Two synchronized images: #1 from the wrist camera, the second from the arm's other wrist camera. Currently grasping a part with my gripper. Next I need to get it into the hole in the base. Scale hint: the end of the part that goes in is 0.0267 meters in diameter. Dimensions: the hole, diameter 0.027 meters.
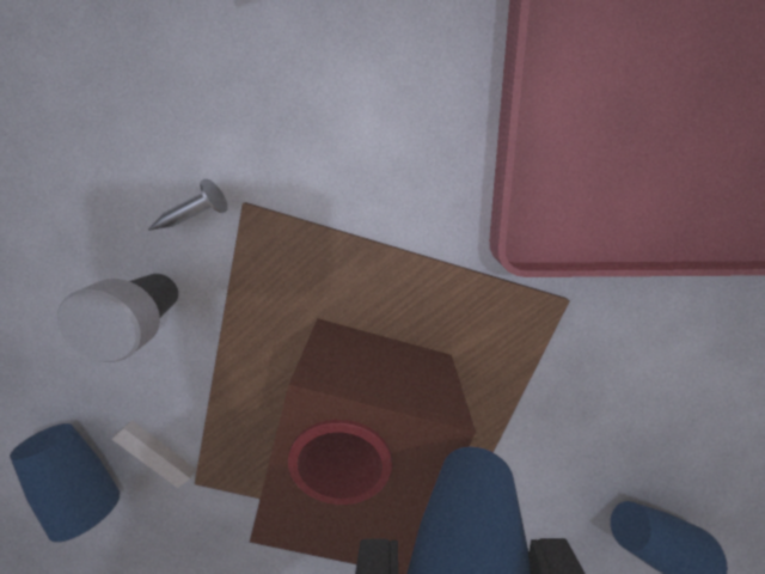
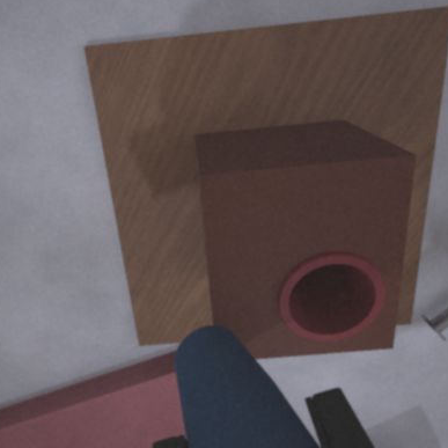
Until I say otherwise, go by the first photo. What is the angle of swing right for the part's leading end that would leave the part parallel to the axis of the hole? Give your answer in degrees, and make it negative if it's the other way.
-16
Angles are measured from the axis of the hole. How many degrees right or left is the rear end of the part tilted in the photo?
16° left.
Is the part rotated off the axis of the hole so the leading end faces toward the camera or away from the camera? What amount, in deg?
away, 2°
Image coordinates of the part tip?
x=477, y=476
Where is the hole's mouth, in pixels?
x=339, y=466
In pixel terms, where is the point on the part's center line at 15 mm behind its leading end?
x=473, y=519
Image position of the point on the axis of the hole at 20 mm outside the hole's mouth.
x=330, y=527
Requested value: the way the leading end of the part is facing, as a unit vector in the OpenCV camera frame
[0.28, -0.29, 0.91]
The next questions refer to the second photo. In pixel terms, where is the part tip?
x=206, y=354
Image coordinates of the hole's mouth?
x=331, y=300
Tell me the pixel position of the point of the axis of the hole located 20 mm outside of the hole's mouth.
x=362, y=354
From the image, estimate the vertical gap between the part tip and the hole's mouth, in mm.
4.3 mm
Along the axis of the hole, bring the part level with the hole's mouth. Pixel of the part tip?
x=205, y=343
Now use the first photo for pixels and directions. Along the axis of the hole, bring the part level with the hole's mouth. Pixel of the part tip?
x=474, y=464
